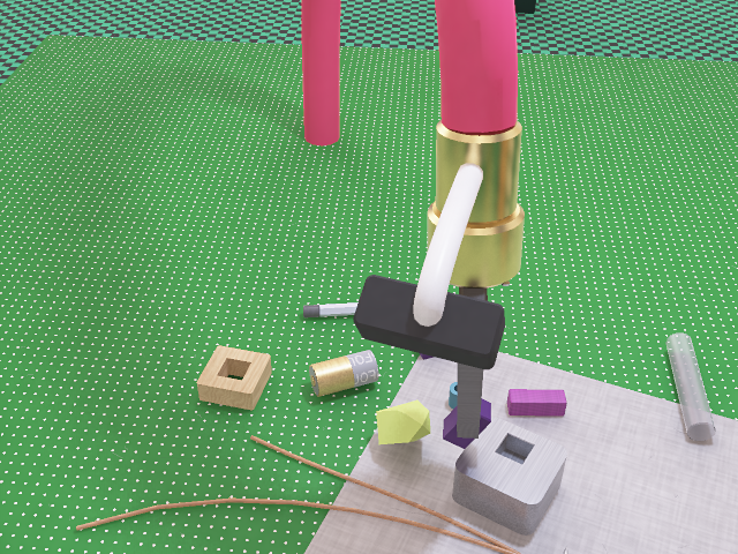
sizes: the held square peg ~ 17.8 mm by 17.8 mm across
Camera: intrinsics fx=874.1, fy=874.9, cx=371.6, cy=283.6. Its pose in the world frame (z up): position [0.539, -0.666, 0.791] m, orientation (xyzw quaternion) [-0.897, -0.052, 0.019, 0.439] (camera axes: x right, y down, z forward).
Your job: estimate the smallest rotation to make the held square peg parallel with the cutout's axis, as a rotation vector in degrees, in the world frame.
[0, -28, 0]
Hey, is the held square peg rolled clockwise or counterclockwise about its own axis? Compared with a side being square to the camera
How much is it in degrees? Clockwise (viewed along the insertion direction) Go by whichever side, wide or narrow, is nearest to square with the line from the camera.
29 deg counterclockwise
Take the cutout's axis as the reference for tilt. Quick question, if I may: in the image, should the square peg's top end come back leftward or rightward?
It should come back 28° leftward.
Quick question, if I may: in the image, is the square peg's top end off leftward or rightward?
It is off 28° rightward.
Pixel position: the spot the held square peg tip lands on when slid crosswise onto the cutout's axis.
(516, 437)
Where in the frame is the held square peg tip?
(453, 435)
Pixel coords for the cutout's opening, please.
(514, 448)
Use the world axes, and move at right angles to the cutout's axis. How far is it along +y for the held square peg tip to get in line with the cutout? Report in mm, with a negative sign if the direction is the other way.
+2.8
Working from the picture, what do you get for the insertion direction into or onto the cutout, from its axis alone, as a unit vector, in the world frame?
[0.00, 0.00, -1.00]
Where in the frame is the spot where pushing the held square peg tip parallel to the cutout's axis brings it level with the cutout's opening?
(452, 445)
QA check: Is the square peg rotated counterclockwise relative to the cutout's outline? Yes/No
Yes
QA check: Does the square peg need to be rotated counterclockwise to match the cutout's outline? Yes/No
No
